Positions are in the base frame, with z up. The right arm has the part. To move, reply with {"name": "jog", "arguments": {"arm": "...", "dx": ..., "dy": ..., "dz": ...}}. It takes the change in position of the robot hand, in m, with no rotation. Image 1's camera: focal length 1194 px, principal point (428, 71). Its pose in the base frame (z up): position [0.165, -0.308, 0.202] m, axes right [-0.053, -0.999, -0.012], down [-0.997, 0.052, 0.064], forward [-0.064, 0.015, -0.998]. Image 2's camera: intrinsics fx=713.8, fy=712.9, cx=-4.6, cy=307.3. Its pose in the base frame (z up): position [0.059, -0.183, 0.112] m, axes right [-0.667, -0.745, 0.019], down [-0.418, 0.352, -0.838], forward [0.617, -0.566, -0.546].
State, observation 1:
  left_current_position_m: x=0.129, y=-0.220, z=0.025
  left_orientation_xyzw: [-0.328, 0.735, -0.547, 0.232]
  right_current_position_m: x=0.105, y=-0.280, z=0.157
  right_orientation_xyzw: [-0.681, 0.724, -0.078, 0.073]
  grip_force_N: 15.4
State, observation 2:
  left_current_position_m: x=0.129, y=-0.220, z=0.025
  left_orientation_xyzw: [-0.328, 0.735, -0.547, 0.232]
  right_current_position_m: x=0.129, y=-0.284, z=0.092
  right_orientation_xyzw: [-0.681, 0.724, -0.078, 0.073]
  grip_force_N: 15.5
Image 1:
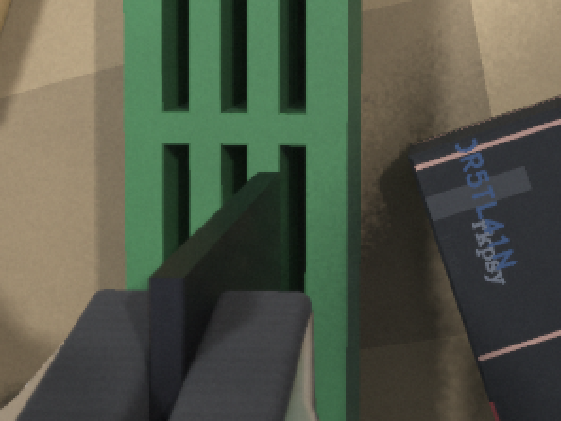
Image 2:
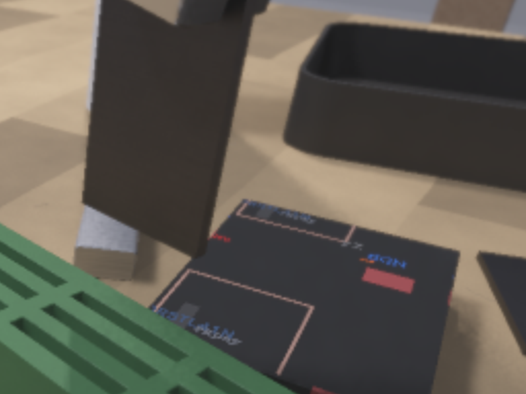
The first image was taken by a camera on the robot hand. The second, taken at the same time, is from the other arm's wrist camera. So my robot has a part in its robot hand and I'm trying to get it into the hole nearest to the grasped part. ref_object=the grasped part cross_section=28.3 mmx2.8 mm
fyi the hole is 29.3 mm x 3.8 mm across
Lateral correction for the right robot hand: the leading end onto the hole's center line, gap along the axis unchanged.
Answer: {"name": "jog", "arguments": {"arm": "right", "dx": 0.000, "dy": 0.000, "dz": 0.000}}

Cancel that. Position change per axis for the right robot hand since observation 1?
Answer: x=0.024, y=-0.004, z=-0.065
